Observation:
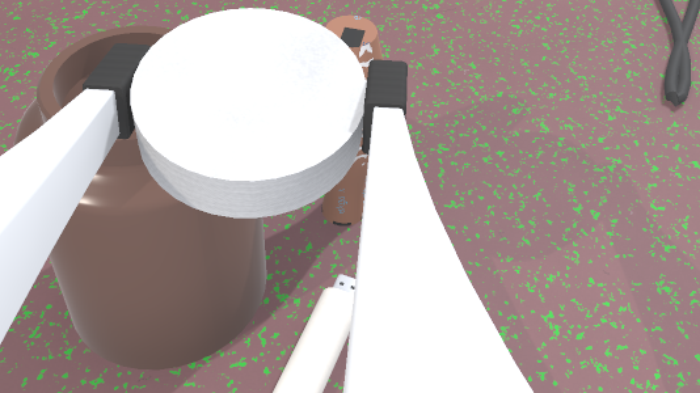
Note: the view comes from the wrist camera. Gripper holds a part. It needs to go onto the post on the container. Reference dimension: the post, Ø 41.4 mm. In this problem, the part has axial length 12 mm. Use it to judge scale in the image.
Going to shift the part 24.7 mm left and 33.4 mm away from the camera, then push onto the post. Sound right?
Not yet. Tilt the part's top 6° away from the camera, pivoting on its bottom. Then make that move, and slide it straight on.
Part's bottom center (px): [252, 125]
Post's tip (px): [129, 76]
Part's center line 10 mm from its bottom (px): [251, 93]
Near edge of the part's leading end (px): [271, 216]
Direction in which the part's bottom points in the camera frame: [-0.12, 0.68, 0.72]
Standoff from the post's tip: 10.3 mm
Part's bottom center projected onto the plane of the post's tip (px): [255, 159]
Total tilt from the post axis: 7°
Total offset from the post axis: 41.5 mm
